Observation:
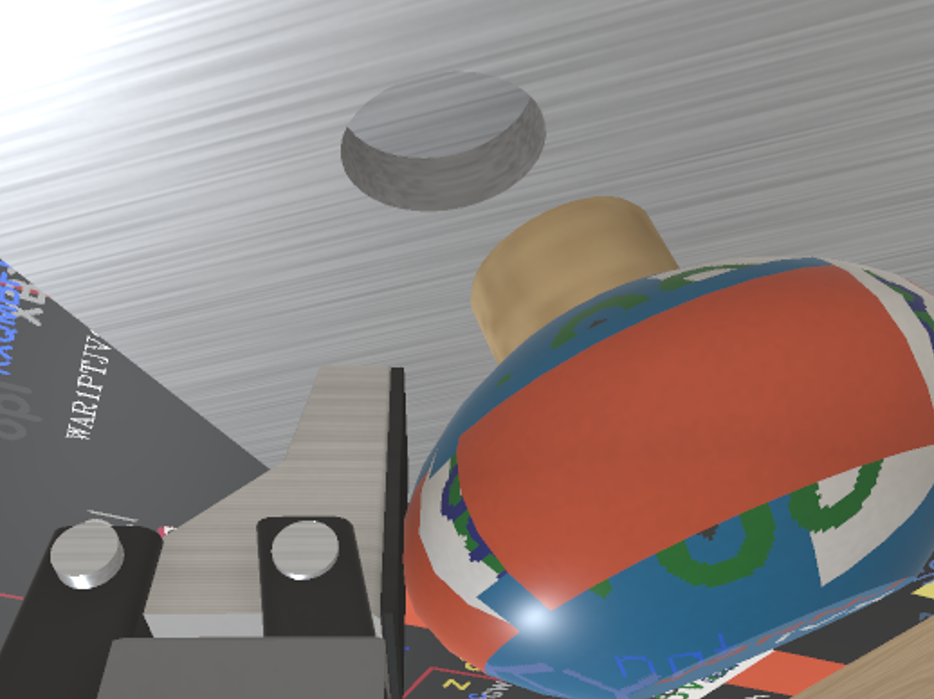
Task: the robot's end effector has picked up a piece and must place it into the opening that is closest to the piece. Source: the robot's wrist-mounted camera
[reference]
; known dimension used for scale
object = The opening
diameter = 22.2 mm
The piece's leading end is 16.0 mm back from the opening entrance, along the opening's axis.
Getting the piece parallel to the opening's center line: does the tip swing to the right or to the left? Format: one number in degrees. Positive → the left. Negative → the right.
-15

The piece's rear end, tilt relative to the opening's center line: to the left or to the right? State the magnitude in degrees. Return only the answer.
15° right

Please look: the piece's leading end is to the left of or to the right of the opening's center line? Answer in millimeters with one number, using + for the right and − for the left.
10

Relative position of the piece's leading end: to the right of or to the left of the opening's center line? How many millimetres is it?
10 mm right
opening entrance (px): (443, 148)
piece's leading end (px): (557, 261)
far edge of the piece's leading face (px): (560, 306)
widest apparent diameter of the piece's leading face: 188 px
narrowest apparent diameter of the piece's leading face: 91 px
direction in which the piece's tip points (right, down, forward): [-0.35, -0.84, 0.41]
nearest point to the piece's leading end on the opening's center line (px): (461, 274)
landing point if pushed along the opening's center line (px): (533, 136)
